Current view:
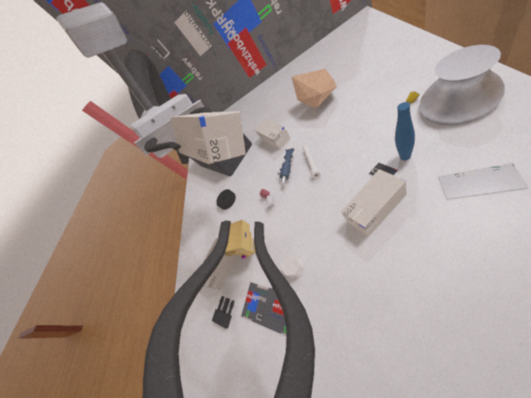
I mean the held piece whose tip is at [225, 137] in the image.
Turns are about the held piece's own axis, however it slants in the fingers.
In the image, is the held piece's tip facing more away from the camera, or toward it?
Toward

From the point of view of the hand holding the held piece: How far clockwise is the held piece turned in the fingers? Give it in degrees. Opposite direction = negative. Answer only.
-24

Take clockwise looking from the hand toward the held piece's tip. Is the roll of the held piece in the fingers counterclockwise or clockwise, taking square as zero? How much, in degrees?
24 degrees counterclockwise

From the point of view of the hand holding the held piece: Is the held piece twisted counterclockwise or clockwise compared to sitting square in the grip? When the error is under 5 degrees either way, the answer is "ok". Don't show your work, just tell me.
Counterclockwise
